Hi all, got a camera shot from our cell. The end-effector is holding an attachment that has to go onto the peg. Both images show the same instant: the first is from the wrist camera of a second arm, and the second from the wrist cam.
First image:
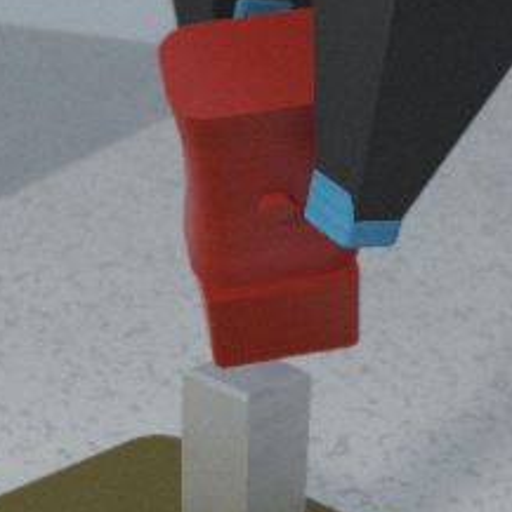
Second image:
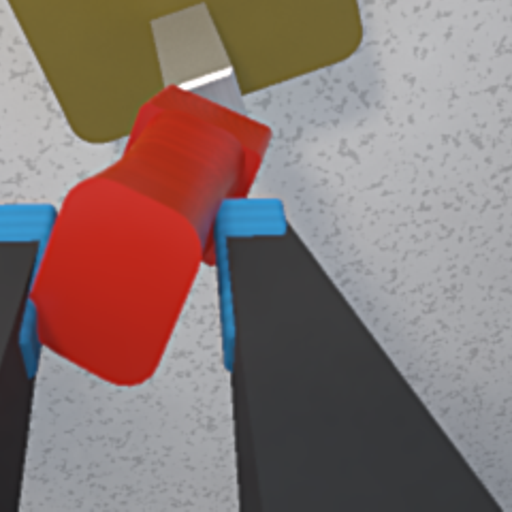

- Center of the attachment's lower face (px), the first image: (275,302)
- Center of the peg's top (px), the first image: (247,369)
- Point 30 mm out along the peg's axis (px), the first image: (253,171)
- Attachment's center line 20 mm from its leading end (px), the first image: (268,204)
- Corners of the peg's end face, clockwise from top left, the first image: (190,369), (246,347), (303,370), (249,394)
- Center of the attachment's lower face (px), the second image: (200,155)
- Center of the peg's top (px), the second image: (209,108)
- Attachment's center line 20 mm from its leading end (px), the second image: (169,199)
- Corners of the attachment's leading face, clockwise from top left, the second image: (168,81), (275,128), (232,229), (130,180)
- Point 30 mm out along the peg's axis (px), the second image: (244,217)
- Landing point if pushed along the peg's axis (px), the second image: (190,119)
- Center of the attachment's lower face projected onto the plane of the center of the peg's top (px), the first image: (272,376)
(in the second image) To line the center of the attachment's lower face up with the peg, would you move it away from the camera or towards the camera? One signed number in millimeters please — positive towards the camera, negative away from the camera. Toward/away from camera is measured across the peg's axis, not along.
1
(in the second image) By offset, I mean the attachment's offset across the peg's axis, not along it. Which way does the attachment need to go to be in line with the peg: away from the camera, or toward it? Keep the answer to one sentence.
It needs to go toward the camera.
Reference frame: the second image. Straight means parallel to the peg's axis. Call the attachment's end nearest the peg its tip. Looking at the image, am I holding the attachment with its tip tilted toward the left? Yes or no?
No
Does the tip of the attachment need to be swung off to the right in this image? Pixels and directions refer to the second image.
No.
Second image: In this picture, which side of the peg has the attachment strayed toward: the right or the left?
It has strayed toward the left.
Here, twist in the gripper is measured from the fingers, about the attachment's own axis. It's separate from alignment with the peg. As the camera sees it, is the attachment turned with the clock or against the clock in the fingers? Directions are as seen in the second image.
with
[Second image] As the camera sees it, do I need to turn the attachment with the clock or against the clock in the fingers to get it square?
against
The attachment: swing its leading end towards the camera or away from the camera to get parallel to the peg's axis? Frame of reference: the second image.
Towards
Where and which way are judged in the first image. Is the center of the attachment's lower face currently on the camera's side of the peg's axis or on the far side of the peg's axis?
Camera's side
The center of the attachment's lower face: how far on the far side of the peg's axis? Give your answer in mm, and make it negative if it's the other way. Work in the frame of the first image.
-2
